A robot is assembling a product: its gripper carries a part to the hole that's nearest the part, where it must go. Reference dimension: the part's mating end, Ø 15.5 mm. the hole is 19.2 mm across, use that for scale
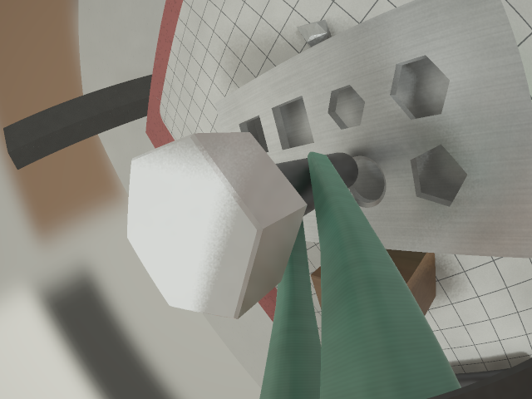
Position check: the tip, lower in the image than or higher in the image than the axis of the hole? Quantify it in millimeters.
8.1 mm higher
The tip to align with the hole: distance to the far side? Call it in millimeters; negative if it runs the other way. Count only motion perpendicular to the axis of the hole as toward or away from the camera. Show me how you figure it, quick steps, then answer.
Tip at (341, 170), hole at (362, 182)
Gap along the axis ≈ 4.9 mm
Pushed straight in, it lands at (347, 168)
Its miss has a component of 8.3 px to the far side
Scale that way ≈ 1.86 px/mm
Offset = 8.3 / 1.86 = 4.5 mm
Answer: -4.5
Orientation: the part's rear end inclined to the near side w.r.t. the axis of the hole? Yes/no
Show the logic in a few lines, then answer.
If it were straight, the part would be seen about 38° from end-on
It's seen about 17° from end-on
Its rear end leans 38 - 17 = 21° to the near side, so its tip points to the far side
Answer: yes
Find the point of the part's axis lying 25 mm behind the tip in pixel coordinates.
(321, 178)
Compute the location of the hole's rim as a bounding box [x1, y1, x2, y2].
[344, 160, 382, 203]
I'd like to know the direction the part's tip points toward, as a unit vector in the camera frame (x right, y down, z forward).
[0.51, -0.20, 0.84]
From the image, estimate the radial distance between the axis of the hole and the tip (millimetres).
9.3
